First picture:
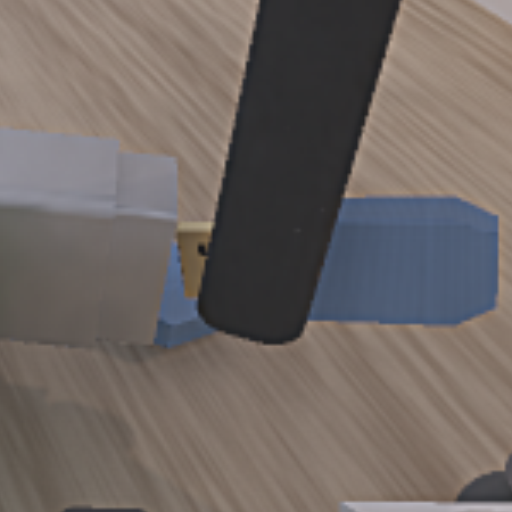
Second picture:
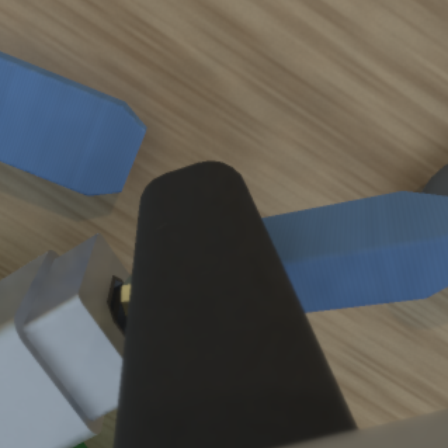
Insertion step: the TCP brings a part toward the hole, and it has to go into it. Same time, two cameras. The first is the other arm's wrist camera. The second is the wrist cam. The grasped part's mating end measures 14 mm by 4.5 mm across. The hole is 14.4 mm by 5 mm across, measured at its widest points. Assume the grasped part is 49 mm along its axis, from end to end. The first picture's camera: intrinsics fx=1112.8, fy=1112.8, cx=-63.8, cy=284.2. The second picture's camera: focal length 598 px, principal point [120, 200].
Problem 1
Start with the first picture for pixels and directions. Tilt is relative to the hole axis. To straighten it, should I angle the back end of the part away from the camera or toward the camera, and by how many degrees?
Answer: Away from the camera, 21 degrees
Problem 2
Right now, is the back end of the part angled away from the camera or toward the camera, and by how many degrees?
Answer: Toward the camera, 21 degrees
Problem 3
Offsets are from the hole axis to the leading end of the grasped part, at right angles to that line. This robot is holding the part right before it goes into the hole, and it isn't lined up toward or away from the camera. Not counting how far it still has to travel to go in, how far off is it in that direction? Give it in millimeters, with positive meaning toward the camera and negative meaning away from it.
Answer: -1.9 mm
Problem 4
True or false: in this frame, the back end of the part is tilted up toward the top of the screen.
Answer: True
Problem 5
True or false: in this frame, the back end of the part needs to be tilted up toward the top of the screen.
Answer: False
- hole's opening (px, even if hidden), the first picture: [164, 252]
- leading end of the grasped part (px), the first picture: [182, 258]
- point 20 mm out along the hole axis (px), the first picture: [282, 265]
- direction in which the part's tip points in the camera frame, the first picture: [-0.88, -0.03, 0.47]
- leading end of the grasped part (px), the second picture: [135, 284]
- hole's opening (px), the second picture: [121, 303]
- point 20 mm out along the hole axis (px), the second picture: [224, 244]
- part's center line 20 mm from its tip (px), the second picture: [250, 265]
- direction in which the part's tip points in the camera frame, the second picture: [-0.88, 0.20, 0.43]
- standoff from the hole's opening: 3.5 mm
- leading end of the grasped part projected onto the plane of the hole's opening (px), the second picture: [117, 294]
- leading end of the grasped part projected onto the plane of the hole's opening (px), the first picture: [162, 255]
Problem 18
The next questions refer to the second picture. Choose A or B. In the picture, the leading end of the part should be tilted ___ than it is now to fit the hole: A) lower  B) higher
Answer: A
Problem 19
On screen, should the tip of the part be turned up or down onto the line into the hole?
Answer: down
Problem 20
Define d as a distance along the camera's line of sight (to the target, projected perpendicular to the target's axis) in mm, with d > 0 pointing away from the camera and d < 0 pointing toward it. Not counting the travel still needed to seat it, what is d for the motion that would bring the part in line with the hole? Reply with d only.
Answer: -1.1
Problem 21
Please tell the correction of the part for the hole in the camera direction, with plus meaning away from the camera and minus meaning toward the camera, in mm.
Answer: -1.1 mm
